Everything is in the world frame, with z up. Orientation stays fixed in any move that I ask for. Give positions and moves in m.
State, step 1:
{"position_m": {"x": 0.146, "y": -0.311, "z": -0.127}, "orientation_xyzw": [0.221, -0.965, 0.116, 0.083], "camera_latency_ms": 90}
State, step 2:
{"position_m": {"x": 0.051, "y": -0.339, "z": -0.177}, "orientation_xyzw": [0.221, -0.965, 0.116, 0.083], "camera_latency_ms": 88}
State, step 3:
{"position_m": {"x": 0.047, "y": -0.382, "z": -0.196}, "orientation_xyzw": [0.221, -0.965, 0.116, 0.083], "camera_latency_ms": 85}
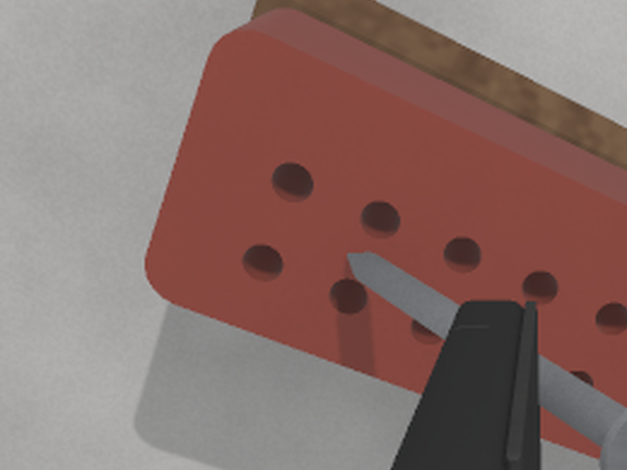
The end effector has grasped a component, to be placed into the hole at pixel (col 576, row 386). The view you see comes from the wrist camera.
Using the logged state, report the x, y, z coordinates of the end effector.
{"x": 0.047, "y": -0.382, "z": -0.196}
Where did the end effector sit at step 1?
{"x": 0.146, "y": -0.311, "z": -0.127}
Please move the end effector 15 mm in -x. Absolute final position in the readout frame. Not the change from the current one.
{"x": 0.032, "y": -0.382, "z": -0.196}
